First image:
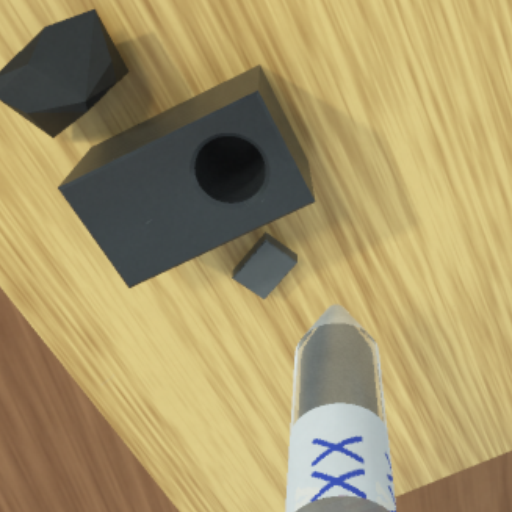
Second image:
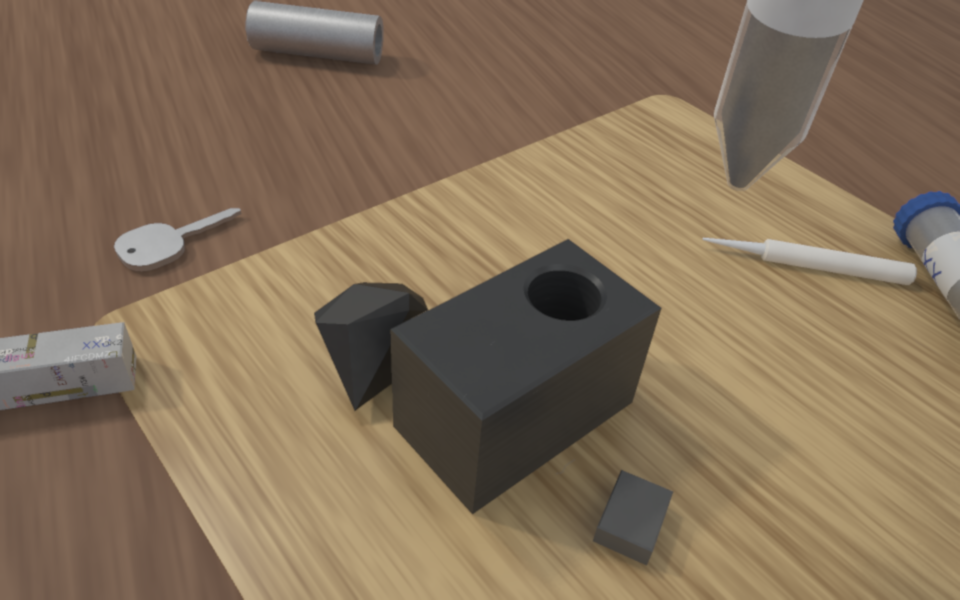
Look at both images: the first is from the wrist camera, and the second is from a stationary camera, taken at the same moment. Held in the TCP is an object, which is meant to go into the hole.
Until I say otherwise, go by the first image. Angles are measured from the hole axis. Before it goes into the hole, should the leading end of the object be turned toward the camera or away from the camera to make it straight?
away

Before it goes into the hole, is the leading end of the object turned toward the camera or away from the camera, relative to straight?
toward

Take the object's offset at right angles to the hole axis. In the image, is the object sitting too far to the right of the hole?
Yes

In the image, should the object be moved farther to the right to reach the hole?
No

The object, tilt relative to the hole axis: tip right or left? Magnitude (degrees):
Right, 4.2°

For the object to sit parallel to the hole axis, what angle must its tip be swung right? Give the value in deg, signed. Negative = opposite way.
-4.2

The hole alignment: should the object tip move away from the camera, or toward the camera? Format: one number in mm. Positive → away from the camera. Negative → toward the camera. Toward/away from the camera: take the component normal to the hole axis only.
-26.8

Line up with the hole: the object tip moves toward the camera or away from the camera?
Toward
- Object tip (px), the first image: (335, 312)
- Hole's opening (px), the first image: (230, 171)
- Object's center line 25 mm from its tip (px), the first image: (337, 363)
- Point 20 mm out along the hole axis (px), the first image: (227, 190)
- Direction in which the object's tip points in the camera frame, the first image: [-0.03, -0.53, 0.85]
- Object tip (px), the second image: (738, 184)
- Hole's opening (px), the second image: (565, 291)
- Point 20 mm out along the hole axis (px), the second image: (573, 247)
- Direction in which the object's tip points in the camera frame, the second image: [-0.02, 0.64, 0.77]
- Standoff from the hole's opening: 60.5 mm
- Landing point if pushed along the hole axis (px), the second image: (686, 331)
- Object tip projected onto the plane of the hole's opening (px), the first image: (322, 235)

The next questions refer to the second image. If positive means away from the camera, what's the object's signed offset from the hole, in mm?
-4.4 mm

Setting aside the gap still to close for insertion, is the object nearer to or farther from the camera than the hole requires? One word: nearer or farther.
nearer

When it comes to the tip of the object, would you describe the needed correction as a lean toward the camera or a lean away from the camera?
Toward
